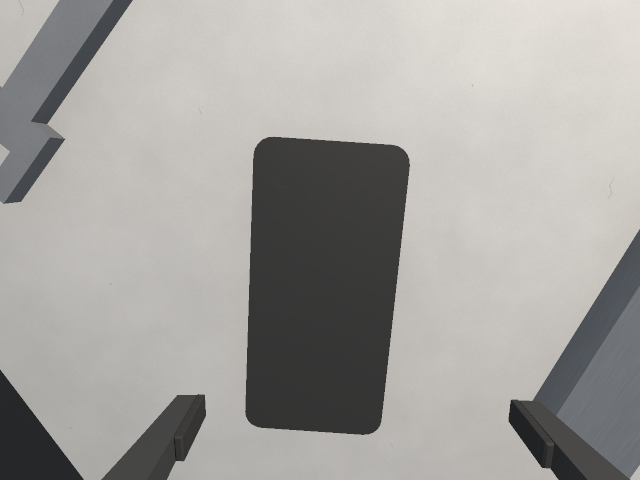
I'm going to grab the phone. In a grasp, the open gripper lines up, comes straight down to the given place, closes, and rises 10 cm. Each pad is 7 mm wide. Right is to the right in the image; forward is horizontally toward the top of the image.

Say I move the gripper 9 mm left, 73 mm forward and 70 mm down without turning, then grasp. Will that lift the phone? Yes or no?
Yes

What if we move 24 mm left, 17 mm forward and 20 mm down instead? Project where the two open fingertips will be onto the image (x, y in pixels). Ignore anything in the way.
[149, 322] and [412, 326]

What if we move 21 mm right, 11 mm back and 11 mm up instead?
[271, 466] and [603, 472]

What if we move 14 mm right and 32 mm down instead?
[268, 352] and [504, 356]

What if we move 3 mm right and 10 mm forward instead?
[213, 375] and [521, 380]
